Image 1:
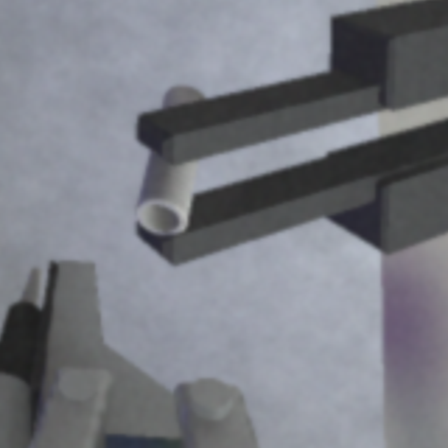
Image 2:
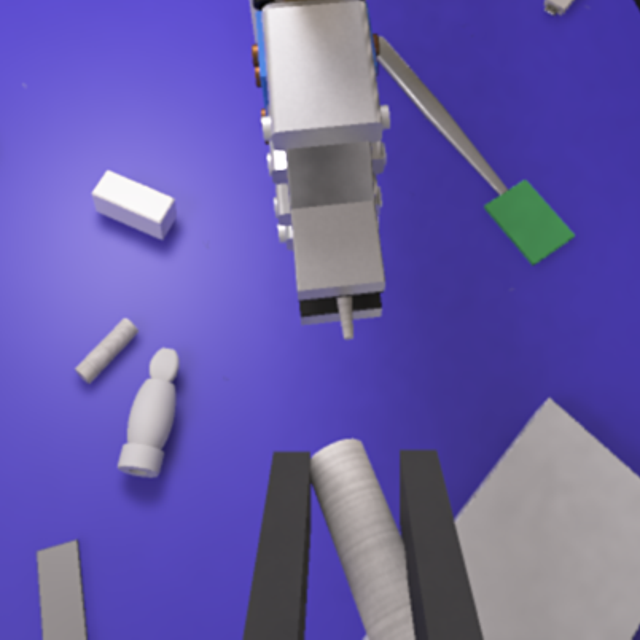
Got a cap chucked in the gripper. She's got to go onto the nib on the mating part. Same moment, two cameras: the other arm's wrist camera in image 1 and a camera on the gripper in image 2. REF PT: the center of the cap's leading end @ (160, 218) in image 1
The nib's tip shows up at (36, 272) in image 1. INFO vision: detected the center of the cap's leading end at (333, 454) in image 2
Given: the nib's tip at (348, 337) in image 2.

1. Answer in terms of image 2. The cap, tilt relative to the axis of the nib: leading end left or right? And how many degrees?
left, 16°
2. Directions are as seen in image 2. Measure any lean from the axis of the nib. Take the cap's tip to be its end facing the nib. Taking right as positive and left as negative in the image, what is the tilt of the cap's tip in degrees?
-16°
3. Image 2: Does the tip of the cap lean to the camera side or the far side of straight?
It leans to the far side, by 9°.
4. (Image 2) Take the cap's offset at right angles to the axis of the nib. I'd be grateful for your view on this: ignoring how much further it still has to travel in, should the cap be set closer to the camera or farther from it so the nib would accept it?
farther
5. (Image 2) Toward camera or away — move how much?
19 mm away from the camera.
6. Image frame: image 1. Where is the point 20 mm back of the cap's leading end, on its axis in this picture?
(177, 138)
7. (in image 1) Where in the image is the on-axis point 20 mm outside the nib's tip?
(54, 198)
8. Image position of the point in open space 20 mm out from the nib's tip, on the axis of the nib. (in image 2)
(362, 450)
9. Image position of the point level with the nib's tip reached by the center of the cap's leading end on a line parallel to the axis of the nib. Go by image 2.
(318, 306)
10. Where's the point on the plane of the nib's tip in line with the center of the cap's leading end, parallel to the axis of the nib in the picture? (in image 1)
(157, 310)
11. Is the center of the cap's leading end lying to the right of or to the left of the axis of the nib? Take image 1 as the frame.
right
